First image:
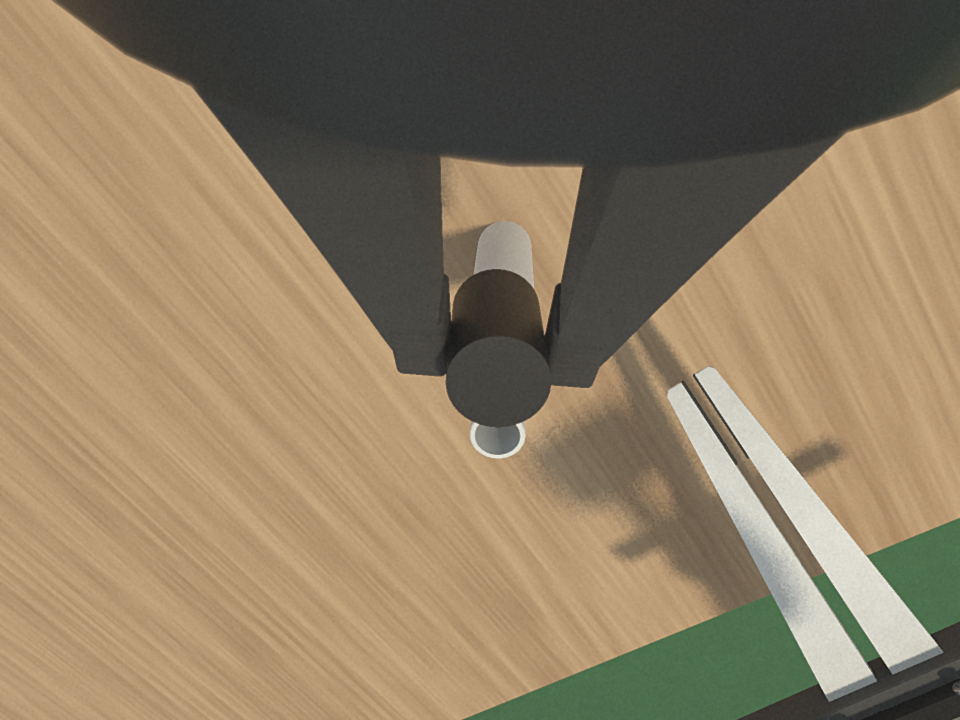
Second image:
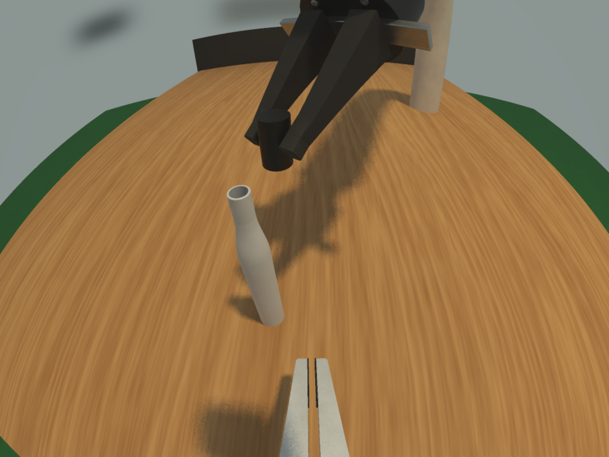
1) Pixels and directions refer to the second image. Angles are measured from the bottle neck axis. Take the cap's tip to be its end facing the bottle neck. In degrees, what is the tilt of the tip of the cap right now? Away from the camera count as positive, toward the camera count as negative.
+3°

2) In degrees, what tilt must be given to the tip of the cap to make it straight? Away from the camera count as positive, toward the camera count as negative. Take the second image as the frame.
-3°

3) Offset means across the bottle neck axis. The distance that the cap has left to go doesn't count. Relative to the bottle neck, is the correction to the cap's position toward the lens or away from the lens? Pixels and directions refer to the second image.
Toward the lens

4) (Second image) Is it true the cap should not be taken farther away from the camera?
Yes

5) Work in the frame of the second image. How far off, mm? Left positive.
-22.5 mm

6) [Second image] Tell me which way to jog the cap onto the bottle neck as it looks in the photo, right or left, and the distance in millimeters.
Left, 22.5 millimeters

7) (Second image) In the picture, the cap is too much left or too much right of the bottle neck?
Too much right
